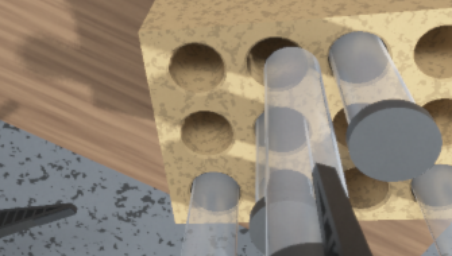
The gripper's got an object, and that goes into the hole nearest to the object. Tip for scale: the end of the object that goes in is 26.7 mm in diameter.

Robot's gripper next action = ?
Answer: Move the object 7.5 mm left and 1.4 mm toward the camera. Then push it straight in.
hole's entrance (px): [275, 64]
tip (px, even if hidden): [291, 70]
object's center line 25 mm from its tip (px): [295, 101]
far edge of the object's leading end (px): [294, 91]
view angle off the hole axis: 29 degrees
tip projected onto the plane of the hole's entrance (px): [291, 65]
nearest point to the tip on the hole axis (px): [275, 69]
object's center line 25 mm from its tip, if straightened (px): [295, 99]
